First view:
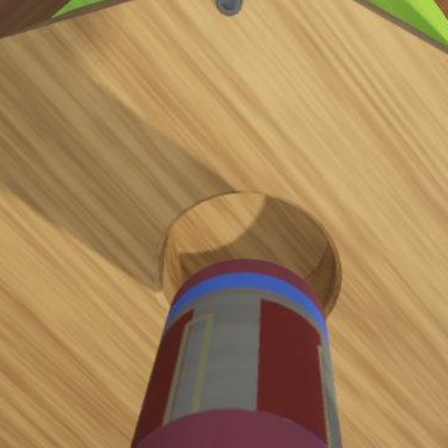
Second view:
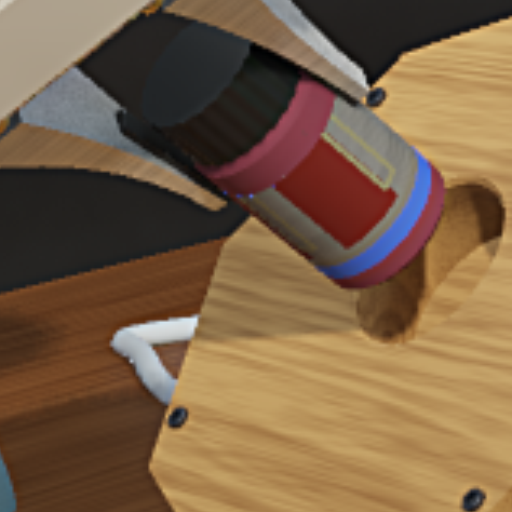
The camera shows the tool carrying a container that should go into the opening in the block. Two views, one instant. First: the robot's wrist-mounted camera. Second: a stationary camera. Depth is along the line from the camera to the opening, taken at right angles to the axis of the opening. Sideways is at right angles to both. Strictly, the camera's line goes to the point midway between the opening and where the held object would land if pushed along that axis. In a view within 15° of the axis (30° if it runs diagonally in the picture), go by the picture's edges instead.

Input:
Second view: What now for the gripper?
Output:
It's lined up and straight, so slide it straight in.
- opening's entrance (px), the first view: (246, 276)
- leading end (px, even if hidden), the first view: (247, 320)
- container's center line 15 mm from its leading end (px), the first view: (242, 388)
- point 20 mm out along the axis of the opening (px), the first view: (239, 353)
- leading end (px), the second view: (392, 231)
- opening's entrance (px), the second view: (426, 260)
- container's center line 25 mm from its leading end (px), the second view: (301, 153)
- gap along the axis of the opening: 10 mm
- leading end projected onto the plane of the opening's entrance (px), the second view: (430, 263)
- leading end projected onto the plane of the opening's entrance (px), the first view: (250, 283)

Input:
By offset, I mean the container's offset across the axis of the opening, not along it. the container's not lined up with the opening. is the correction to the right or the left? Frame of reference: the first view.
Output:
to the left
